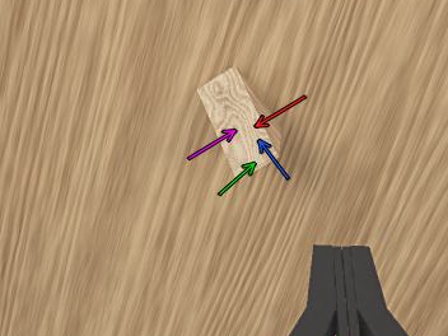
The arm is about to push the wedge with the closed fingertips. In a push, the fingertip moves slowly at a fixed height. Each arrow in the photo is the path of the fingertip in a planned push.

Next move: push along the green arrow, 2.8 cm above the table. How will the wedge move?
It slides, and turns counterclockwise by about 25° (seen from above).
